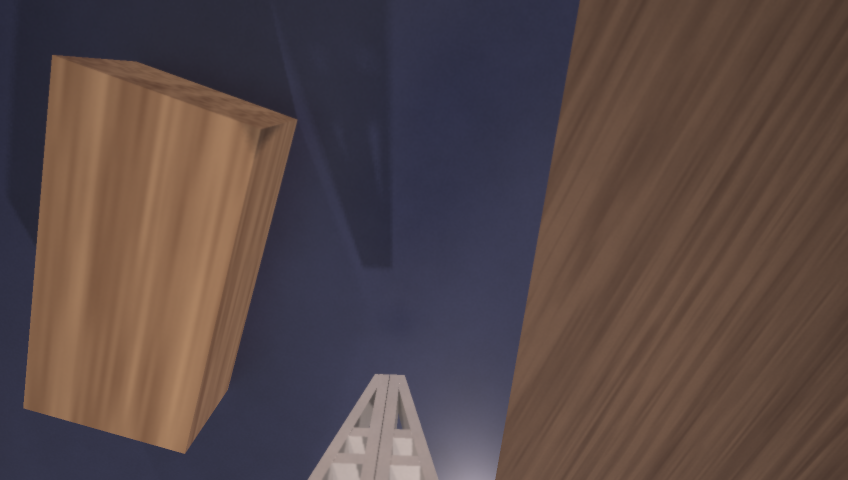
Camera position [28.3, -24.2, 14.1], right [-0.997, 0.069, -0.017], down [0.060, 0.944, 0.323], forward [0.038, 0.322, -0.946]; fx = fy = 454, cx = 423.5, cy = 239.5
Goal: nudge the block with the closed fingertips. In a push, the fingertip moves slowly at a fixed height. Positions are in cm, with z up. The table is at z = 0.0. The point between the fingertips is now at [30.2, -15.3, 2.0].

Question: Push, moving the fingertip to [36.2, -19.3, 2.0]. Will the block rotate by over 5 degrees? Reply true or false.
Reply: false
